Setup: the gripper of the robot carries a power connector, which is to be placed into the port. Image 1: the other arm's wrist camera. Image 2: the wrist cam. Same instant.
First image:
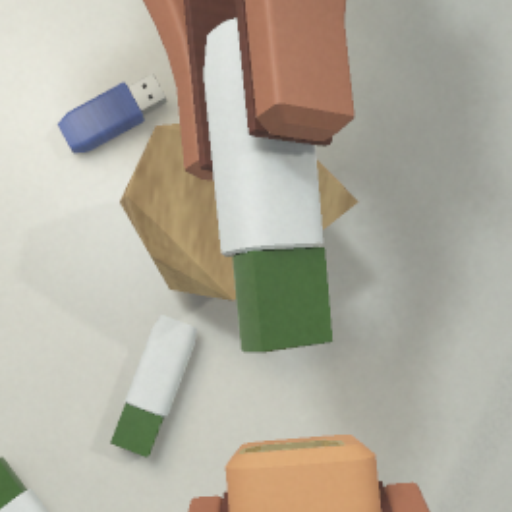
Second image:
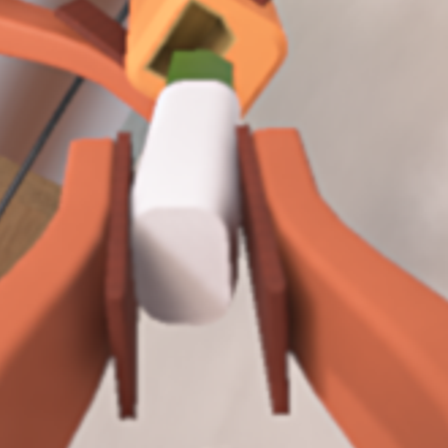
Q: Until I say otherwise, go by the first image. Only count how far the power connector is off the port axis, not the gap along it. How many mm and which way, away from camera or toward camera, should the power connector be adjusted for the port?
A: 1.9 mm toward the camera.
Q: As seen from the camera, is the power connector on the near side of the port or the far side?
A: far
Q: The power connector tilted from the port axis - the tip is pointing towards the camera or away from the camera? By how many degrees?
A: Away, 7.3 deg
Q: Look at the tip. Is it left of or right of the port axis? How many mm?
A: Left, 0.1 mm
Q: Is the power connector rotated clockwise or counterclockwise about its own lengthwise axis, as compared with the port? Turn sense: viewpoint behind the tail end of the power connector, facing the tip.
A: Counterclockwise
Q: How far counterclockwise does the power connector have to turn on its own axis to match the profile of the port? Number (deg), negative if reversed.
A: -36.2
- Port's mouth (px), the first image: (291, 446)
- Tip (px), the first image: (281, 347)
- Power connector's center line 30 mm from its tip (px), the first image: (266, 179)
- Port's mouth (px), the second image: (192, 48)
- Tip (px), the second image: (206, 93)
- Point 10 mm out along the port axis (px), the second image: (194, 69)
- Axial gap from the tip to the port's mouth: 17.7 mm
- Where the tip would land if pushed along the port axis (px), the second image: (201, 52)
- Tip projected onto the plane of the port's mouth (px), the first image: (290, 445)
